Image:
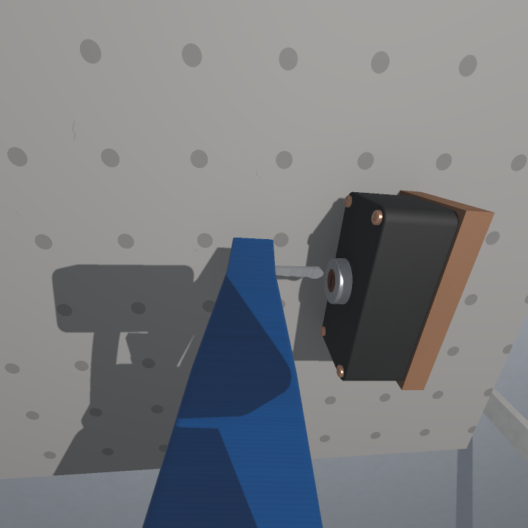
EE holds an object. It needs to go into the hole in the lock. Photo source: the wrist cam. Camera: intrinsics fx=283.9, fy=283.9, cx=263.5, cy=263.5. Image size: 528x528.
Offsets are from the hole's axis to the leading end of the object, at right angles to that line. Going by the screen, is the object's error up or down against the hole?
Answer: The error is up on the screen.
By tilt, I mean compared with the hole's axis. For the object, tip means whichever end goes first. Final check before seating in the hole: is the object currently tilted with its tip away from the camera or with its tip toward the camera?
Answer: It is tilted with its tip 11° away from the camera.
